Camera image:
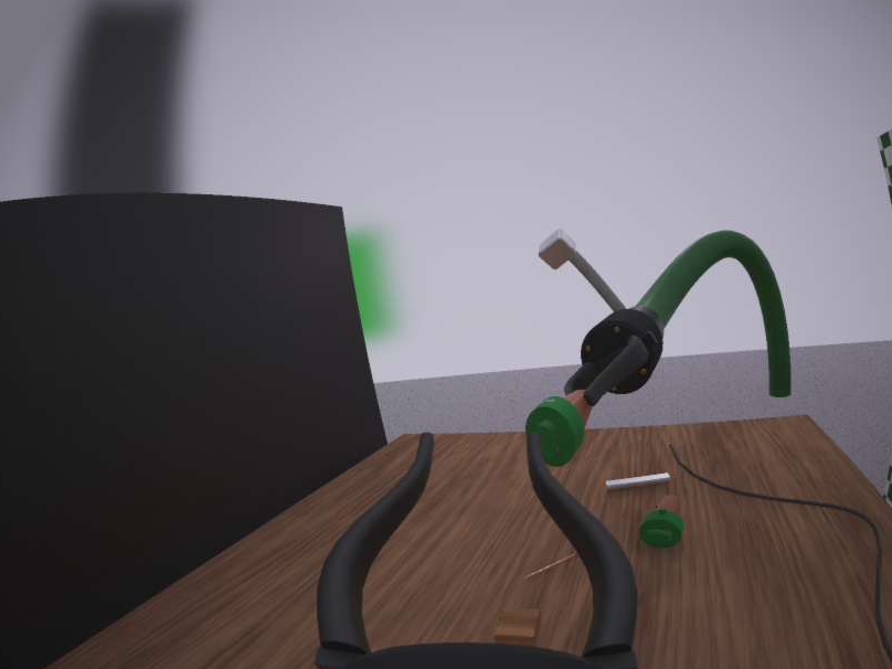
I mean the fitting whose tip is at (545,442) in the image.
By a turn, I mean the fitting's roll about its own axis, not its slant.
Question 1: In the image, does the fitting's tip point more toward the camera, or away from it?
Toward

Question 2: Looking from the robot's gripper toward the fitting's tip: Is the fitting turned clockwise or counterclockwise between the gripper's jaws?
Counterclockwise

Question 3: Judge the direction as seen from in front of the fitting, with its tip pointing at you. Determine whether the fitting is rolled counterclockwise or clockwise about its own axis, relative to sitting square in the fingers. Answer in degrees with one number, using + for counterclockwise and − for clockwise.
-27

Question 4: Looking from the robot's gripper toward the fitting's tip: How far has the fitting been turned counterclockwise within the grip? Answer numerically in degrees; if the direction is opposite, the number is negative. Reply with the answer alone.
27
